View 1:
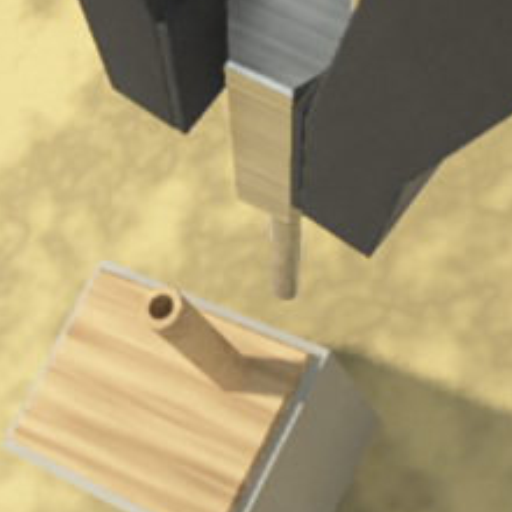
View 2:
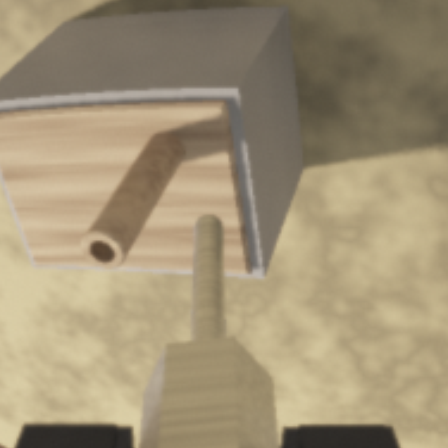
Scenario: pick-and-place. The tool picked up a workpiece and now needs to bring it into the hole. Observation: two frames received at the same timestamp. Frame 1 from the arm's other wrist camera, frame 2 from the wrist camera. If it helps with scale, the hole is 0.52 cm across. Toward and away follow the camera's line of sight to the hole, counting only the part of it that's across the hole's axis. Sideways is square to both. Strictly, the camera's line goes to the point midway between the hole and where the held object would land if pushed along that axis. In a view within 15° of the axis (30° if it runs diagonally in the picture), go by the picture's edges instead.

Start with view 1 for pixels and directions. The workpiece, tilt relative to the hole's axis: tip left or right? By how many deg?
Left, 12°

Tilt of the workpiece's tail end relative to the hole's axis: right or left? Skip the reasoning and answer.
Right

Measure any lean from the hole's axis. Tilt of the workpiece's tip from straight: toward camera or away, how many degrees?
Away, 13°

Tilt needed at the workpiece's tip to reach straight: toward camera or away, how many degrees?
Toward, 13°

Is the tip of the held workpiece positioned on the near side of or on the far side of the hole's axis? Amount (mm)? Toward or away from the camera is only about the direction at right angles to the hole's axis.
Near side, 18.0 mm

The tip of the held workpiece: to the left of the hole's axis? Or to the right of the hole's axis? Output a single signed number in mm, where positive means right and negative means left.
18.6

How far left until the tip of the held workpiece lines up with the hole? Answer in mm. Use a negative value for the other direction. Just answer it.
18.6
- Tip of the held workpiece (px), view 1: [284, 288]
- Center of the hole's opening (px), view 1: [161, 306]
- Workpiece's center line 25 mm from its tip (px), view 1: [285, 220]
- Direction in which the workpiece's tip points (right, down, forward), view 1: [0.00, 0.21, 0.98]
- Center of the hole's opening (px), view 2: [101, 251]
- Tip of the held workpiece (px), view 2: [209, 226]
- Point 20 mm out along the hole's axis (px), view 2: [58, 325]
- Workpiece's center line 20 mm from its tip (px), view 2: [208, 294]
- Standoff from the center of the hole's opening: 5.3 mm
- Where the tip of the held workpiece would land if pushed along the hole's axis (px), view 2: [217, 208]
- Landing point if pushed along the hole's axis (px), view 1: [293, 300]

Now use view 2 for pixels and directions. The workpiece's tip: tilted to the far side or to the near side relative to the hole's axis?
Far side

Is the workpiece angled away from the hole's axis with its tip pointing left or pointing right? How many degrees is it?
Left, 10°

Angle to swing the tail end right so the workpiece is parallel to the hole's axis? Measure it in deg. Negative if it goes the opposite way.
-10
